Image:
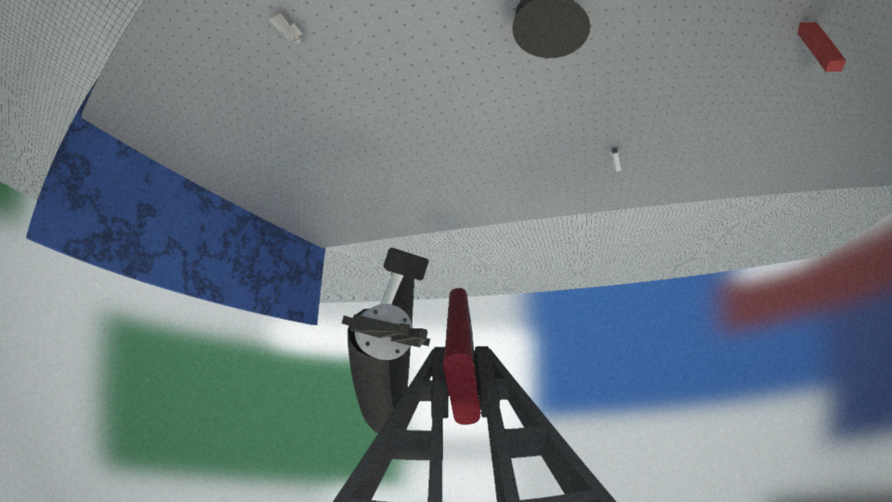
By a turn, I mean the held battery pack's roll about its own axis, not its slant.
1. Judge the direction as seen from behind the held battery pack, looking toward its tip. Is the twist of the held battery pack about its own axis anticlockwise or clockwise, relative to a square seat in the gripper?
anticlockwise

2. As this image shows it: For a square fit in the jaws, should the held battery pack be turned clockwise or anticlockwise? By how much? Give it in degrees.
clockwise, 9°
